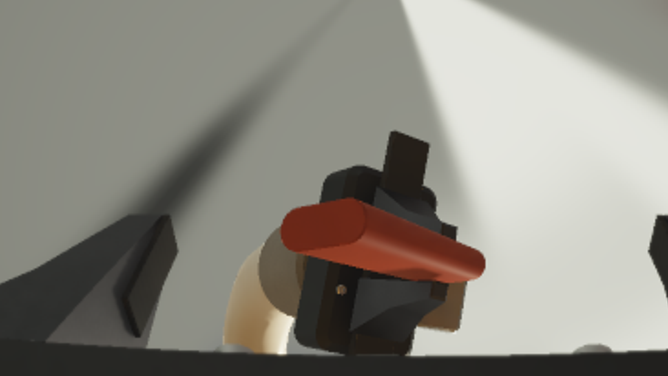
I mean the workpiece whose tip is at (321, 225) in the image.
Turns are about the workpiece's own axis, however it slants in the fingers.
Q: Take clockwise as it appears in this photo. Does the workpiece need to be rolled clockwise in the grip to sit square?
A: Yes
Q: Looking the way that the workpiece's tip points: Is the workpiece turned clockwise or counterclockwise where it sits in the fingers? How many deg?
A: Clockwise, 12.2 degrees
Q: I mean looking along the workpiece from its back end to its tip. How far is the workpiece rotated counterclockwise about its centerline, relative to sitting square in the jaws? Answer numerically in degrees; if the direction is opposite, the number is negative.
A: -12.2
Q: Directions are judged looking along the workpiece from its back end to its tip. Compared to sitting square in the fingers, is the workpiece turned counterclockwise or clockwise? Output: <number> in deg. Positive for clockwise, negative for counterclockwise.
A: 12.2
